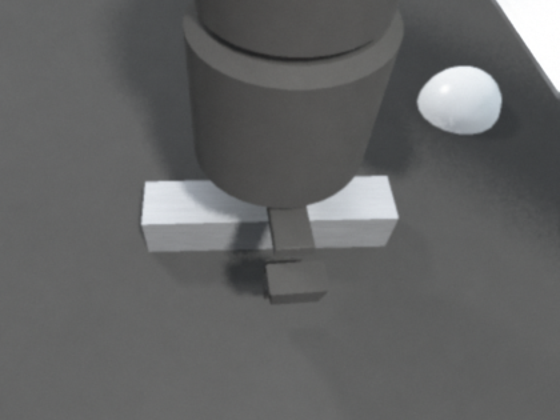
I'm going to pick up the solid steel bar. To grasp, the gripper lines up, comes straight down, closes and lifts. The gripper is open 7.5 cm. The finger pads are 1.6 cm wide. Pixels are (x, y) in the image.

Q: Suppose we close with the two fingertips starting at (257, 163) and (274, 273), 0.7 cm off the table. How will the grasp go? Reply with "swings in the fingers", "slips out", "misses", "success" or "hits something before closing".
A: success
